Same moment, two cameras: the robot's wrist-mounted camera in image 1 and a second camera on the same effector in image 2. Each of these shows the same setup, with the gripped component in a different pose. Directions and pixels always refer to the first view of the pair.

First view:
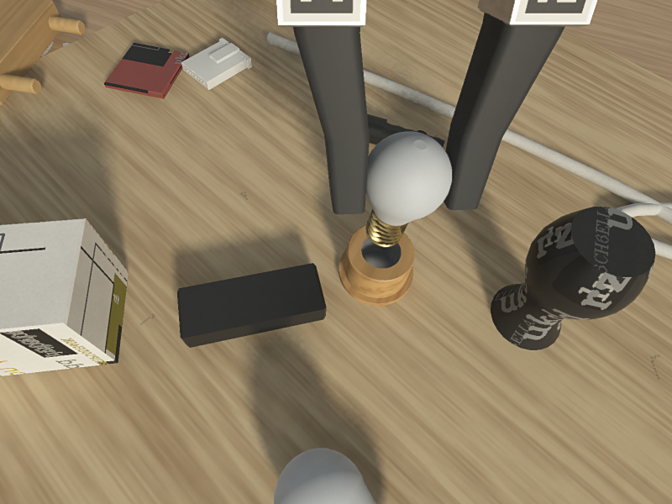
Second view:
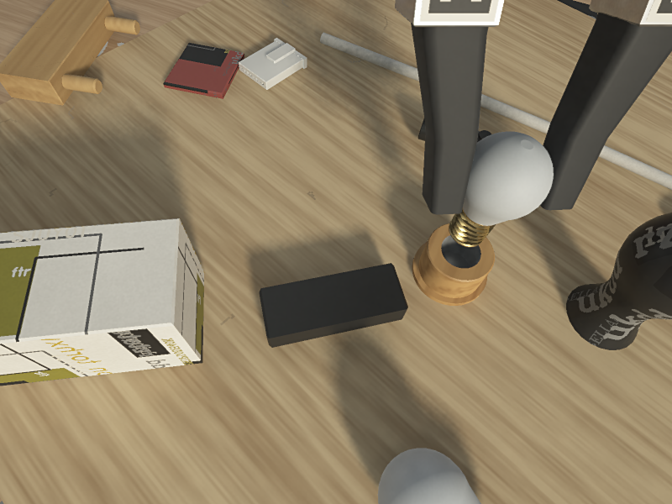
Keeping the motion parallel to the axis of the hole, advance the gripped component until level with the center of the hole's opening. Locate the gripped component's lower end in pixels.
[380, 243]

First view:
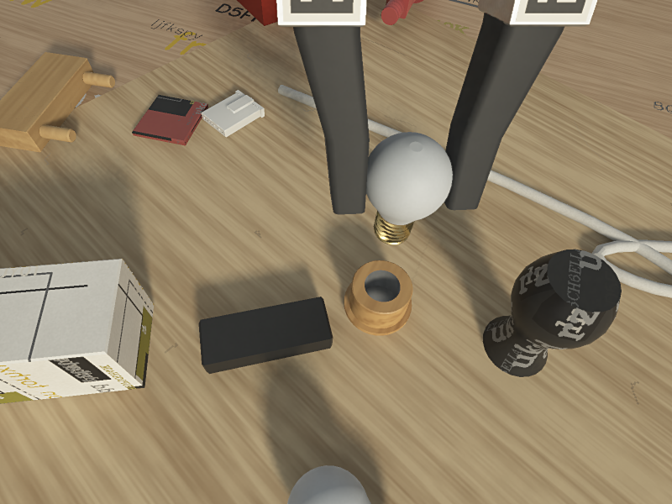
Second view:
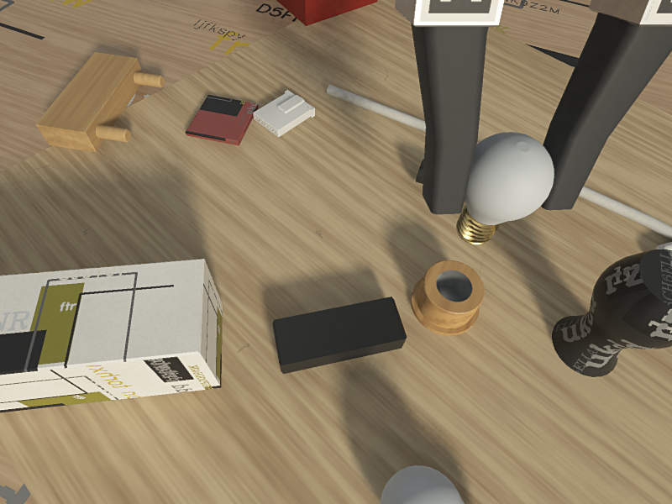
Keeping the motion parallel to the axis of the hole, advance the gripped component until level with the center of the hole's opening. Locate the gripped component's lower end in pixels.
[380, 273]

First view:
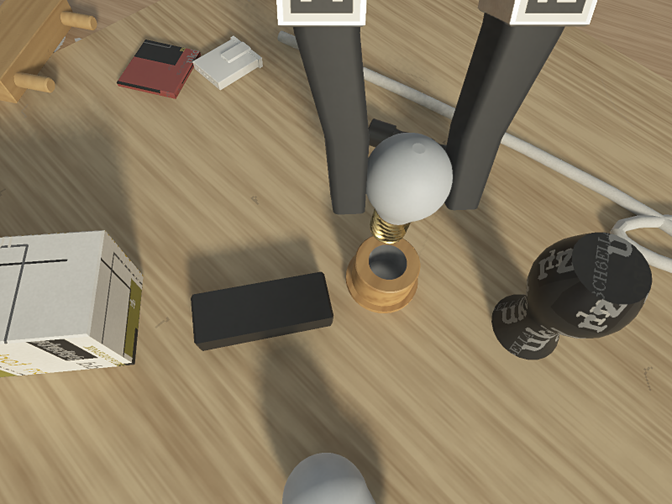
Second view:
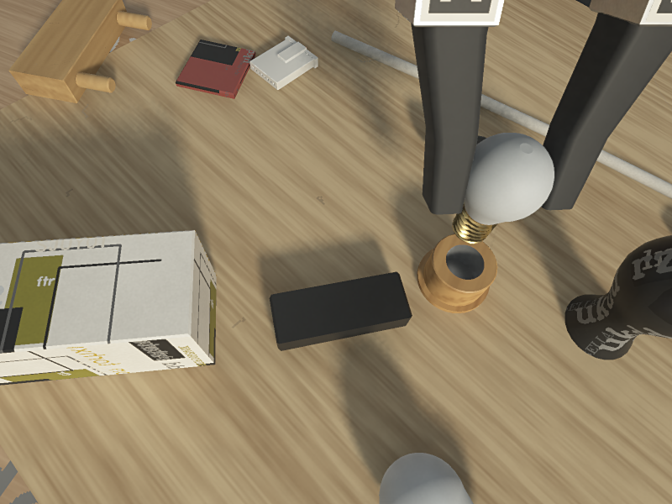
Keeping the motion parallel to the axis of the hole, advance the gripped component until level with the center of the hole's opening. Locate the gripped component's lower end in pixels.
[381, 246]
